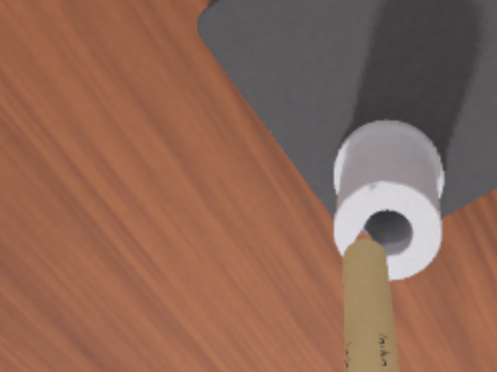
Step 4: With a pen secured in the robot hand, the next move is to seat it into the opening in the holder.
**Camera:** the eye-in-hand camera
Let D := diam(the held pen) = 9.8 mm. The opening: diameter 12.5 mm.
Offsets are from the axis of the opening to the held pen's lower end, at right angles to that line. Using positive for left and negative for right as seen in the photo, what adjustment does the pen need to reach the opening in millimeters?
-6.1 mm
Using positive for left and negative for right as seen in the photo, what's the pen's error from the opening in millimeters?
+6.1 mm
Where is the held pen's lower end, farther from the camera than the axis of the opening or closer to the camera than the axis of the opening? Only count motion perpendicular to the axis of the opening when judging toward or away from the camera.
closer
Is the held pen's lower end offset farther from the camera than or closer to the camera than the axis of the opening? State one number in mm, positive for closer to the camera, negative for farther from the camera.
4.0
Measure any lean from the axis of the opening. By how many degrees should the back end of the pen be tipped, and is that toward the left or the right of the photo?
4°, toward the left.
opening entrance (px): (388, 233)
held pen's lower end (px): (363, 230)
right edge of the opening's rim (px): (413, 235)
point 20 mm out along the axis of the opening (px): (387, 274)
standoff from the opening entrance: 6.8 mm
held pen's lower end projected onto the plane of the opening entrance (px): (364, 217)
